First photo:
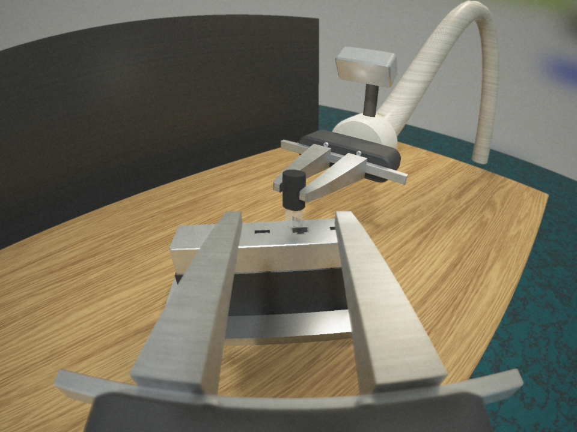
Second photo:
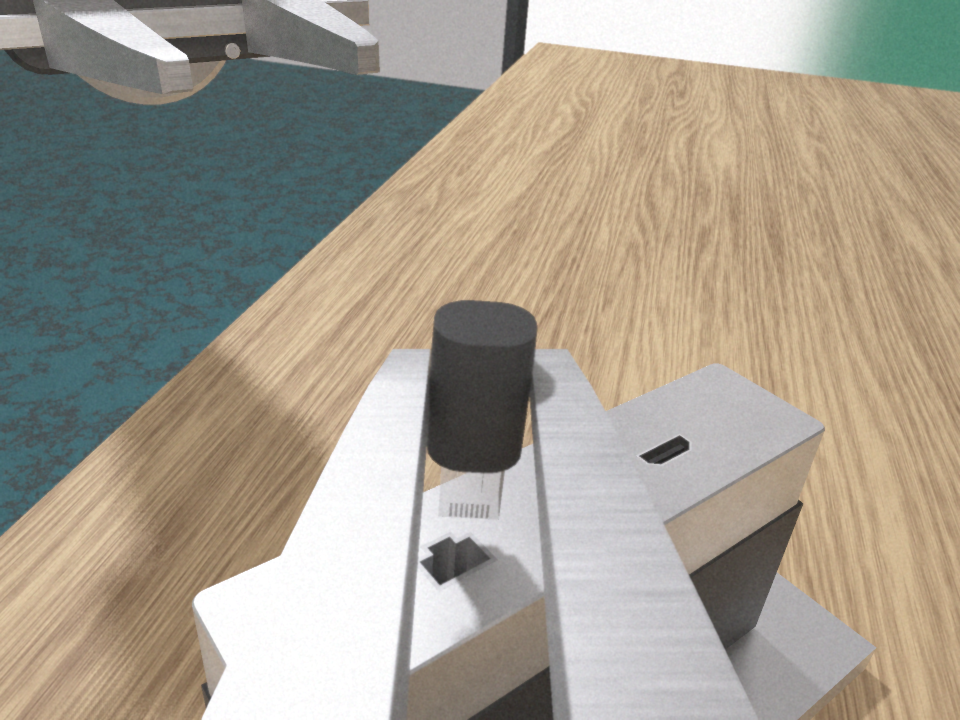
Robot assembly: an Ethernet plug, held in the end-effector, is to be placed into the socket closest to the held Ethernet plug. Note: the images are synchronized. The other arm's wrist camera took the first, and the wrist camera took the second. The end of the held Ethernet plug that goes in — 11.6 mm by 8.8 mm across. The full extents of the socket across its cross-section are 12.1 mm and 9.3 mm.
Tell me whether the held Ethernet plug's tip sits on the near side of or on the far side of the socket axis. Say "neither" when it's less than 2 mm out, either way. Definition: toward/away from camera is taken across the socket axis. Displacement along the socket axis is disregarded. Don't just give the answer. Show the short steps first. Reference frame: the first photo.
The first photo: bottom at (293, 223), socket at (300, 230)
The second photo: bottom at (468, 506), socket at (455, 560)
Let g be the gap along the axis, d the offset away from the first photo's camera, and s the offset to the right in the first photo
s ≈ -5.0 mm
In the first photo it looks 5.0 mm out along the axis: 0.84 g + 0.54 d + 0.01 s = 5.0
In the second photo it looks 10.3 mm out along the axis: 0.68 g - 0.61 d - 0.41 s = 10.3
Solving: g = 8.6 mm, d = -4.0 mm
Answer: Near side

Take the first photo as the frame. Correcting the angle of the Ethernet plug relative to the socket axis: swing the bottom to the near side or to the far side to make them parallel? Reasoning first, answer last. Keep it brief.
Bottom at (293, 223)
30 mm back along its center line: (294, 188)
If it were straight, that would be at (293, 189)
The difference has a component of 0.6 px to the far side
At about 0.58 px/mm, that's 0.6 / 0.58 = 1.0 mm
Its upper end leans asin(1.0 / 30) = 2° that way, so its bottom points to the near side
Answer: Far side

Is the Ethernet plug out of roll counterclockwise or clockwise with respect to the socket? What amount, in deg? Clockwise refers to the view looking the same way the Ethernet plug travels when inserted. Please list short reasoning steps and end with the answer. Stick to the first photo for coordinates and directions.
Across its bottom, its midline runs from (287, 221) to (300, 225)
Matched to the socket, that would run from (286, 223) to (301, 223)
So it's rolled about 37° clockwise
Answer: Clockwise, 37 degrees

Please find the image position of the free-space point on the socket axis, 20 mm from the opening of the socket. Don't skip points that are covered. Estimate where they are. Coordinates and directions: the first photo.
(300, 208)

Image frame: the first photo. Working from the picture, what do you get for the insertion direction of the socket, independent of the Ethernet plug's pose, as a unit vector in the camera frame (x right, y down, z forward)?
[0.02, 0.86, 0.51]

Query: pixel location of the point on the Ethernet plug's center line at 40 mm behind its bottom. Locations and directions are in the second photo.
(484, 334)

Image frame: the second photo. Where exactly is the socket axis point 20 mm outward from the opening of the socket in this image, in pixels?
(460, 482)

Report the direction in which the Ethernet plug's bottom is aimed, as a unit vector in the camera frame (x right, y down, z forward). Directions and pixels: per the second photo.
[-0.07, 0.82, 0.57]

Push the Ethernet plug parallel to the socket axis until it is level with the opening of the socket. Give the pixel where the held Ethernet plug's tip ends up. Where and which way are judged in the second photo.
(466, 538)

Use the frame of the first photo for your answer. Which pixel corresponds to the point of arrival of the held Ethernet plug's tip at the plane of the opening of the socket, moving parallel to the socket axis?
(293, 232)
